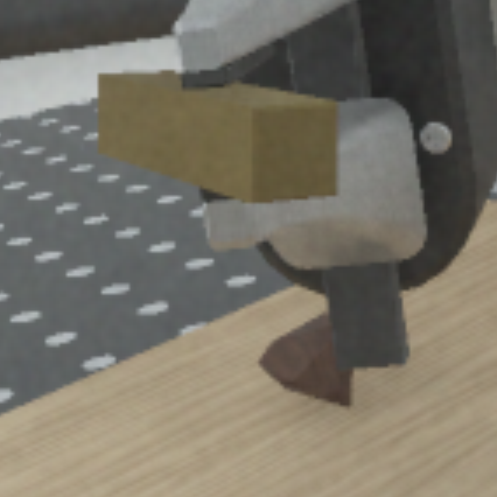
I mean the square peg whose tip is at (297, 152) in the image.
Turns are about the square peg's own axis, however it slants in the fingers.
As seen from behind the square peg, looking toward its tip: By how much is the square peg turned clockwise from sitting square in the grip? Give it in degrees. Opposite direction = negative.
-10
